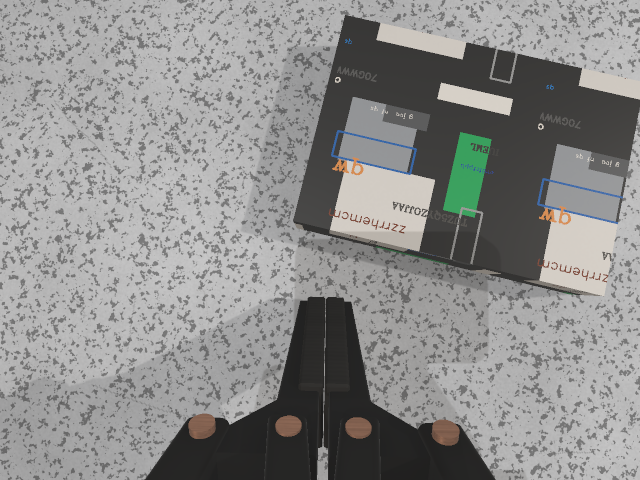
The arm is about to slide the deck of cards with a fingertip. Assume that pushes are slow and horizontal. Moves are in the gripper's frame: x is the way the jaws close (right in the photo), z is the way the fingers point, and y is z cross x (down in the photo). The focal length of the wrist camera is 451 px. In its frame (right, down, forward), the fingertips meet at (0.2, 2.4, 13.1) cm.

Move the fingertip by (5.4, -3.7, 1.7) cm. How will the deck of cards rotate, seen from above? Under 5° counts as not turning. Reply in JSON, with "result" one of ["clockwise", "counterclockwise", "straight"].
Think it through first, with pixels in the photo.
The push goes from (325, 322) to (508, 186).
In the photo, it goes mostly right.
The center of mass is at (461, 159).
The push's line passes below the center of mass.
Pushing right, below the center of mass, turns it counterclockwise.
Answer: {"result": "counterclockwise"}

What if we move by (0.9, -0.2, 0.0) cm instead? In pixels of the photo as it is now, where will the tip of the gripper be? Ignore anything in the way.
(355, 317)

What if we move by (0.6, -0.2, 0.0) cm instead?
(347, 317)
